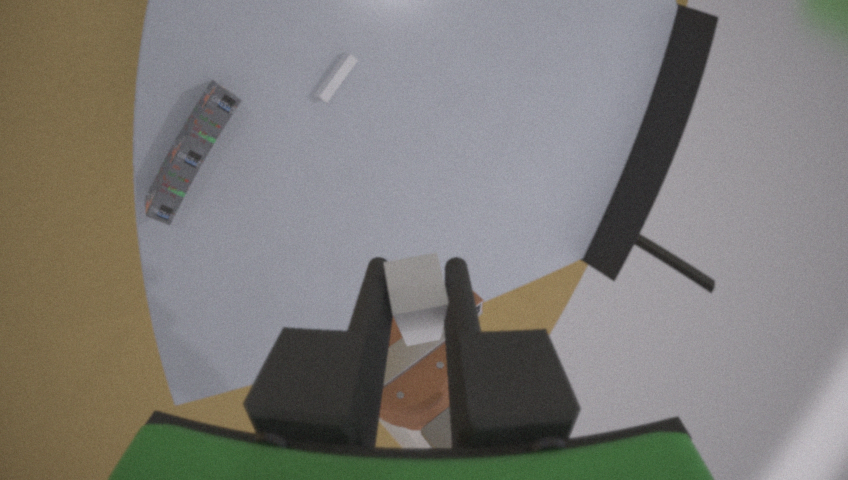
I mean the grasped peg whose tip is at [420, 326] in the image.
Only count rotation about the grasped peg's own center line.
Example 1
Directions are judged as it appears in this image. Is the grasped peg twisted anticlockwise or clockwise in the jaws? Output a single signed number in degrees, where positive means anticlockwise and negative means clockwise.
+12

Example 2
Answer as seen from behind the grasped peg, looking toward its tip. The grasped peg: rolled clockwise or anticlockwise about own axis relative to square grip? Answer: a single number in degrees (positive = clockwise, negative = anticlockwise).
-12

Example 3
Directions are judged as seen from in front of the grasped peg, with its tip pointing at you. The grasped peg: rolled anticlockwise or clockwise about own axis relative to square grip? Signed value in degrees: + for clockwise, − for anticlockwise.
+12
